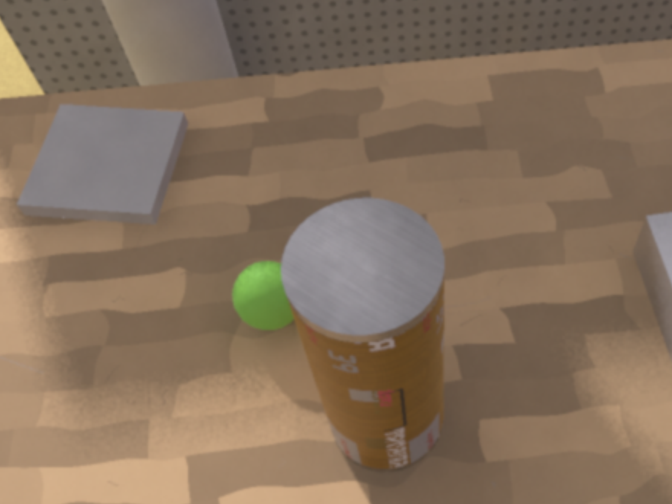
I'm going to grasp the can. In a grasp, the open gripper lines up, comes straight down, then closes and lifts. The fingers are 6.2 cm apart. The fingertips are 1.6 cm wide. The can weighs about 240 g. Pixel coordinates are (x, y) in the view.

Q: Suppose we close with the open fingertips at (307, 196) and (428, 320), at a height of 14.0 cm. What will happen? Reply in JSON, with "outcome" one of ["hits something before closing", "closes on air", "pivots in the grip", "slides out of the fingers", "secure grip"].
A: {"outcome": "closes on air"}
